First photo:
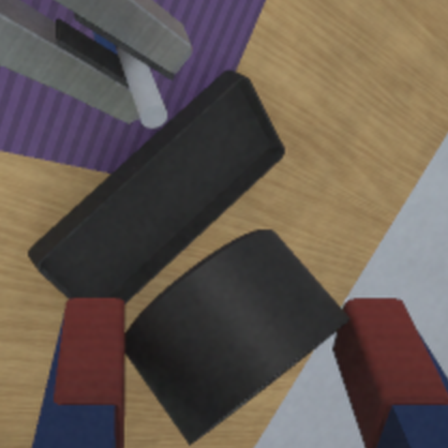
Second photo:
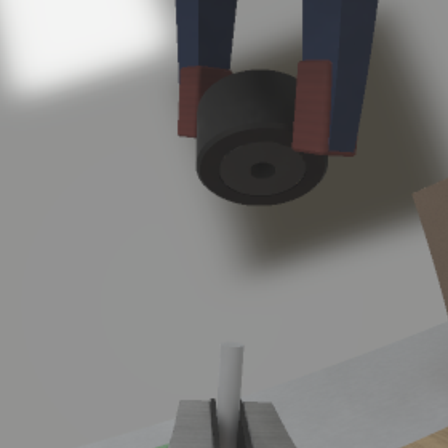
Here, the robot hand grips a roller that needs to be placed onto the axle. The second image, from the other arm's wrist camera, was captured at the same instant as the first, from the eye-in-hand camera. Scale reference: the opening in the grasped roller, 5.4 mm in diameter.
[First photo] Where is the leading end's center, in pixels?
(196, 288)

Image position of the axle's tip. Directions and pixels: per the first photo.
(154, 116)

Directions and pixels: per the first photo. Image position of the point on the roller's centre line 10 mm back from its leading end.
(241, 345)

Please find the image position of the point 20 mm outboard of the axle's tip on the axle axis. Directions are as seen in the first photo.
(181, 190)

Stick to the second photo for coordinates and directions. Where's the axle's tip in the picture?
(232, 344)

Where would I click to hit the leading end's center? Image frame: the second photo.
(262, 170)

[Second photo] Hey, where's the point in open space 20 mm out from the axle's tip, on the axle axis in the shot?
(237, 246)

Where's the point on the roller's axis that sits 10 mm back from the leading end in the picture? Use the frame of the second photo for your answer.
(259, 135)

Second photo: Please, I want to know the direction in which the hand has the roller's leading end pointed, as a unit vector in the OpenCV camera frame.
[-0.02, 0.92, -0.40]

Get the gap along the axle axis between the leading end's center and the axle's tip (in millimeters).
35.7

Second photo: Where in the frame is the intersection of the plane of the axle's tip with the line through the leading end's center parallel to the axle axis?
(253, 343)

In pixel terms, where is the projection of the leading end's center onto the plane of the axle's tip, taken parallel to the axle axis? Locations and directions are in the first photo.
(145, 139)

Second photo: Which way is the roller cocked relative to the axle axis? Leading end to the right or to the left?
right

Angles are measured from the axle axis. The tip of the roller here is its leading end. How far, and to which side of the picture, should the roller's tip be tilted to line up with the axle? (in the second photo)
4.3° to the left

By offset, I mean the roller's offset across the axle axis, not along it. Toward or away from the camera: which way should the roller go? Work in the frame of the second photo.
Toward the camera

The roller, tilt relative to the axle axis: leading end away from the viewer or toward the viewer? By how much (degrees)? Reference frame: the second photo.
31.2 degrees toward

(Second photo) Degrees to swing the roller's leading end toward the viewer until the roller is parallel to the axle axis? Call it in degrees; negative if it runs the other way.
-31.2

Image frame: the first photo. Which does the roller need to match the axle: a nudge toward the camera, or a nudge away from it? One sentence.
It needs a nudge toward the camera.

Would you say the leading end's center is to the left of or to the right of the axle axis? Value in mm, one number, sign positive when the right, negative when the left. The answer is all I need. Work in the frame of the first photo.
-2.7

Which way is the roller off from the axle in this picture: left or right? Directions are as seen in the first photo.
left
